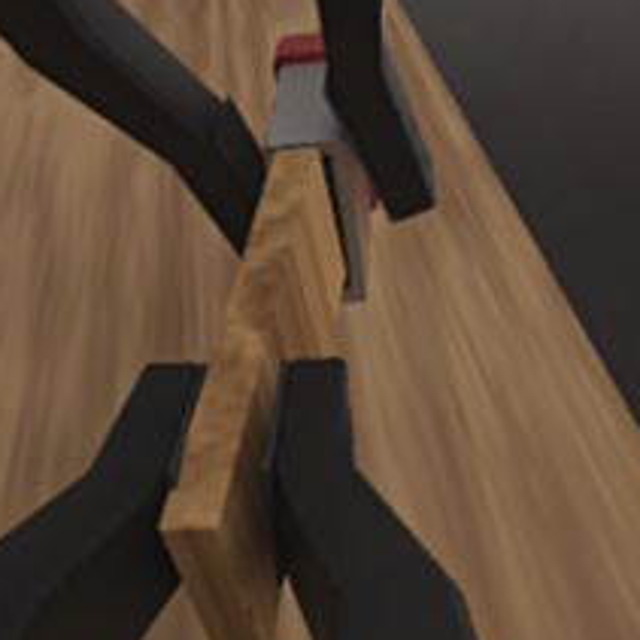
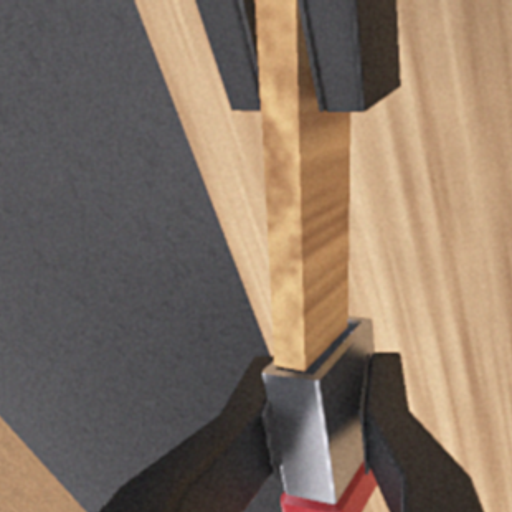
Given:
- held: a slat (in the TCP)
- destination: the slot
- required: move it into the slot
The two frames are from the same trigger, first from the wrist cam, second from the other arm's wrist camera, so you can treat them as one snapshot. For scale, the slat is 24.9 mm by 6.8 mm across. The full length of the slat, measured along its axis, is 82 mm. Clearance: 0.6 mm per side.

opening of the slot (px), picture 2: (321, 343)
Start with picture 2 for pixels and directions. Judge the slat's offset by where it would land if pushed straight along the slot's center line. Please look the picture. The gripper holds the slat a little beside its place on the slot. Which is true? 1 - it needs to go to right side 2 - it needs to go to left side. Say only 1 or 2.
1
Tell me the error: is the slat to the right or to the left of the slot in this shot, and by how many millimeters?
To the left, 1.8 millimeters
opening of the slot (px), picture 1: (317, 228)
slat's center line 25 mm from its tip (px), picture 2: (312, 234)
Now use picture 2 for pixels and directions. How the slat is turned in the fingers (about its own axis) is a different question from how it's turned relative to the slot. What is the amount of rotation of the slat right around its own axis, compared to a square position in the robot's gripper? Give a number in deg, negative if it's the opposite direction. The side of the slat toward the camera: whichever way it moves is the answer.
+7
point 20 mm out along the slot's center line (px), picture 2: (310, 260)
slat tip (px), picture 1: (312, 213)
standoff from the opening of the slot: 1.7 mm
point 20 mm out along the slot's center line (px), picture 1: (310, 290)
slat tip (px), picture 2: (313, 344)
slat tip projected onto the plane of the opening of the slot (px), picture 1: (313, 208)
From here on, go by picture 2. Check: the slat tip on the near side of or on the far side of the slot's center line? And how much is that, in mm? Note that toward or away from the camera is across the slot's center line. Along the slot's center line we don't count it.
near side, 3.5 mm
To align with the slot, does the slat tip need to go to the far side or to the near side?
far side
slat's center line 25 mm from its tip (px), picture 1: (290, 302)
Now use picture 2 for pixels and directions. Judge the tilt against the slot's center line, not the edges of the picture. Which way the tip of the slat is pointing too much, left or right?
It points too much to the left.
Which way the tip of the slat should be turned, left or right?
It should be turned to the right.
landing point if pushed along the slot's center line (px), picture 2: (314, 351)
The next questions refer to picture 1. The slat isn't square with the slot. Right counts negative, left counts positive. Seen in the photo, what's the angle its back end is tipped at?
4°
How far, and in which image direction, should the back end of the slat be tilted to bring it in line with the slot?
4° to the right
